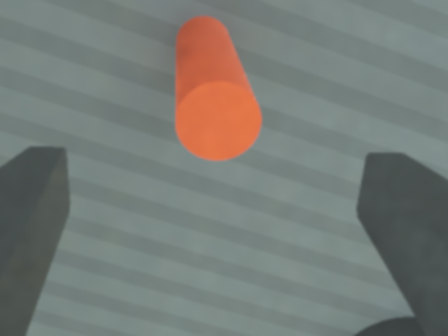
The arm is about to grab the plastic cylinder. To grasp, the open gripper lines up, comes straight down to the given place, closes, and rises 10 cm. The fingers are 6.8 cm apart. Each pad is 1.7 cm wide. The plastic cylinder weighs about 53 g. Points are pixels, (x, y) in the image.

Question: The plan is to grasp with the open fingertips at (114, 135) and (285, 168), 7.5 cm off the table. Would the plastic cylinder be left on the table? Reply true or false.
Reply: true
